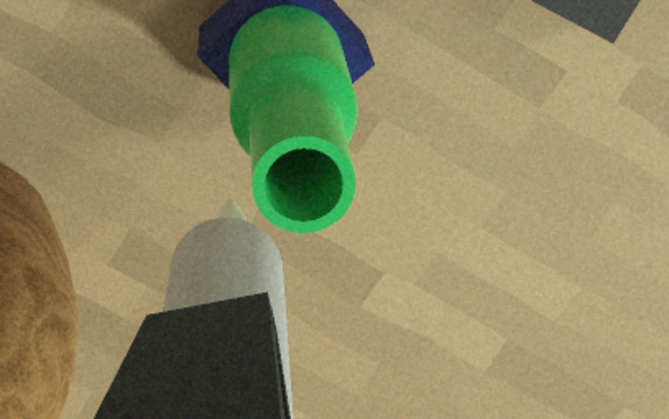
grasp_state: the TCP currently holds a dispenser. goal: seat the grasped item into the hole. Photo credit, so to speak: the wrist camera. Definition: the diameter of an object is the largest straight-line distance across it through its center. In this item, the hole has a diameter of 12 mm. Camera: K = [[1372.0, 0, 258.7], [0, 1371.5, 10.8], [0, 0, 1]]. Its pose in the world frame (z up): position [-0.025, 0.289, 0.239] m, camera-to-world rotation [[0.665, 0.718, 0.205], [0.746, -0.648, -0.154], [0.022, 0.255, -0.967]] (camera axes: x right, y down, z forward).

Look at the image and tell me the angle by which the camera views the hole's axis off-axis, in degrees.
22.2°

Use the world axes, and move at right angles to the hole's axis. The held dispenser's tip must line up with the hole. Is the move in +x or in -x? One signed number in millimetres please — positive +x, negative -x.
7.7

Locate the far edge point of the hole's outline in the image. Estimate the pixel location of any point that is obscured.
(306, 221)

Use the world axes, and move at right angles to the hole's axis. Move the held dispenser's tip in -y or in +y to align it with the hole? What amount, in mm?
+y, 8.4 mm

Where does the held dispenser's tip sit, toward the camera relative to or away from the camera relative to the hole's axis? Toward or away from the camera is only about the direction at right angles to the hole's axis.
toward

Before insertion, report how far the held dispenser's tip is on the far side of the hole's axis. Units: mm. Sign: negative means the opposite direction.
-0.9

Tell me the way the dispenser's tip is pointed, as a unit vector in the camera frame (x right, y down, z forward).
[-0.01, -0.16, 0.99]

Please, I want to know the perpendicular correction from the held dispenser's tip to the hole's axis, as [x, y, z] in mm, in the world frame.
[7.7, 8.4, 0.0]

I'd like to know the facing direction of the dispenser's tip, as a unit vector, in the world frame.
[0.08, -0.05, -1.00]

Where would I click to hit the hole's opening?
(303, 185)

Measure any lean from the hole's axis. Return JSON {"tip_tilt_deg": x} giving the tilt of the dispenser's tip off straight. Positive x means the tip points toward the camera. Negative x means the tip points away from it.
{"tip_tilt_deg": -5.6}

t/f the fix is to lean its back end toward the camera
false

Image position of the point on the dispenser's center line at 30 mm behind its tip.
(226, 279)

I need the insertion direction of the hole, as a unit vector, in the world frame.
[0.00, 0.00, -1.00]

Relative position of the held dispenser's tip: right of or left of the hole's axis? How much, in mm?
left, 11.4 mm

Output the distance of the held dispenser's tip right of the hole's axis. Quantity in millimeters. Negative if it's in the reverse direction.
-11.4
